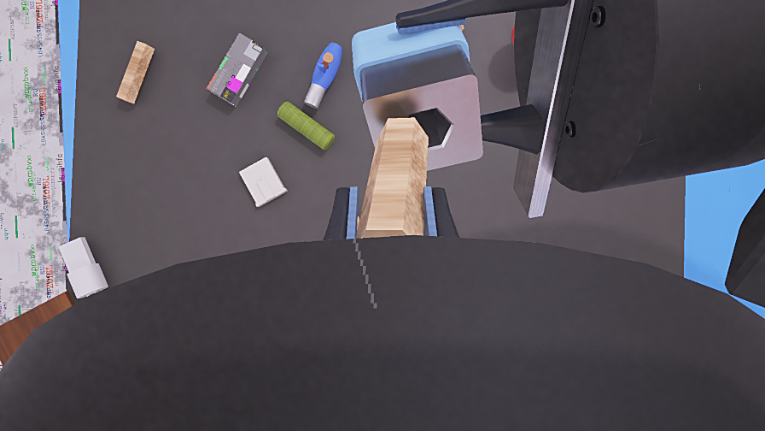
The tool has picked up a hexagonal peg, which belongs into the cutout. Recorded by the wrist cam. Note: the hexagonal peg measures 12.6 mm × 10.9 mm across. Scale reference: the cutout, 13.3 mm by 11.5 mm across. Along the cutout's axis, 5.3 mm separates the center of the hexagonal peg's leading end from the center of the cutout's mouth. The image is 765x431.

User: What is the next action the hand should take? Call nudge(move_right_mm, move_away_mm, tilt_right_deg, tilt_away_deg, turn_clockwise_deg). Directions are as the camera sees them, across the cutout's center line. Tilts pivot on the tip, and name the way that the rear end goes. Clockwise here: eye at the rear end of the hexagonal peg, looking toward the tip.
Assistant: nudge(6.2, 3.6, 9, 8, -8)
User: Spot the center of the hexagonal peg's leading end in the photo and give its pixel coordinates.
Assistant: [402, 138]
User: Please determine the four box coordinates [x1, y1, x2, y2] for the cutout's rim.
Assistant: [402, 110, 450, 151]
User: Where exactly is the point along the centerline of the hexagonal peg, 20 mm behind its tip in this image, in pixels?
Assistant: [396, 186]
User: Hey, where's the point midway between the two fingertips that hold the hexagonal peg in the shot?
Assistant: [390, 193]
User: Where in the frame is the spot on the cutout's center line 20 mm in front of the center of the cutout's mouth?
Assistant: [439, 182]
